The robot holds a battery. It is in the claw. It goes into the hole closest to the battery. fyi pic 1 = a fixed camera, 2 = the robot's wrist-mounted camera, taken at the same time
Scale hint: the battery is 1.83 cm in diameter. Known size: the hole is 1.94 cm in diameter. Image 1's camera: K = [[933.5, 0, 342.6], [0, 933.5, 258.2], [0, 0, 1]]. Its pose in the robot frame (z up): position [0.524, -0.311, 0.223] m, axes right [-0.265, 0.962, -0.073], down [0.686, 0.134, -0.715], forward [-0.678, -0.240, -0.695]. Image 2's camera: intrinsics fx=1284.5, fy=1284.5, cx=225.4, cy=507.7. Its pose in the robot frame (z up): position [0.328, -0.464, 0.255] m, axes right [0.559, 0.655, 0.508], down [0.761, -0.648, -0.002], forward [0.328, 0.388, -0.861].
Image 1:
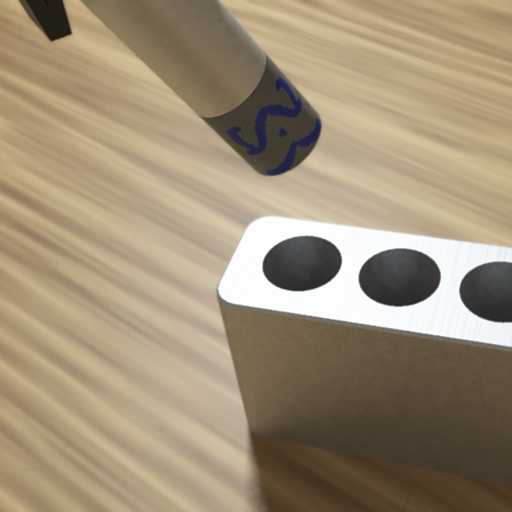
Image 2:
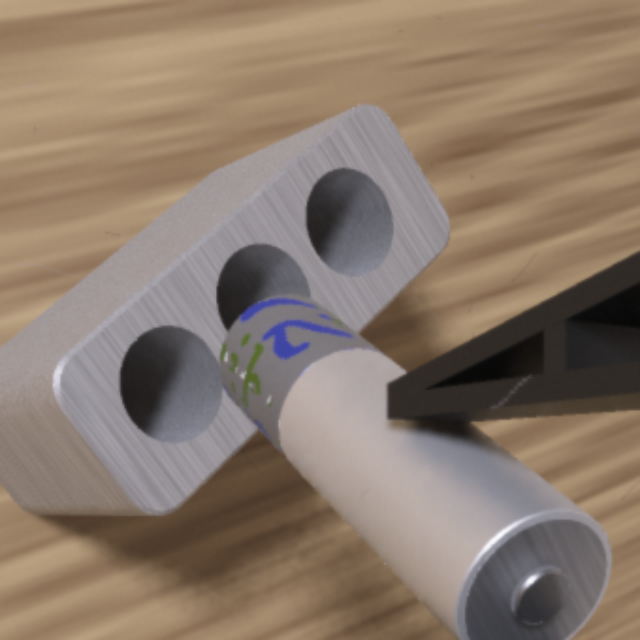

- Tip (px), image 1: [286, 141]
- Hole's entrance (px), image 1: [302, 262]
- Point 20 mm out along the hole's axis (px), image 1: [292, 198]
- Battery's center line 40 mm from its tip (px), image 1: [167, 16]
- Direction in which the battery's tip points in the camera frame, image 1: [0.50, 0.48, 0.72]
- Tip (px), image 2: [278, 355]
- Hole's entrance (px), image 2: [172, 384]
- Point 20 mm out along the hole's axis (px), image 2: [234, 373]
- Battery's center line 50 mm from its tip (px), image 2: [460, 521]
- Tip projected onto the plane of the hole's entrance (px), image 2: [164, 377]
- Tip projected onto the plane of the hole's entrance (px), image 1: [302, 257]
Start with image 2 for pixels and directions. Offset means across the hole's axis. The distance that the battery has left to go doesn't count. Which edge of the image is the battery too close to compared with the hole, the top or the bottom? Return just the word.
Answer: top
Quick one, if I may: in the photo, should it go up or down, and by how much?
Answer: Down, 1.4 mm
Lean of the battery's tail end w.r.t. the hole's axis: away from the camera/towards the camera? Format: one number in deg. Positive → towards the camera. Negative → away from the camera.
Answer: +12
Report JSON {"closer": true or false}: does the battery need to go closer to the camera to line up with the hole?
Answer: {"closer": false}
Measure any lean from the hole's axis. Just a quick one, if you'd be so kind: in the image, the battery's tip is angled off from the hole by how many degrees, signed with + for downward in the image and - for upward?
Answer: -26°
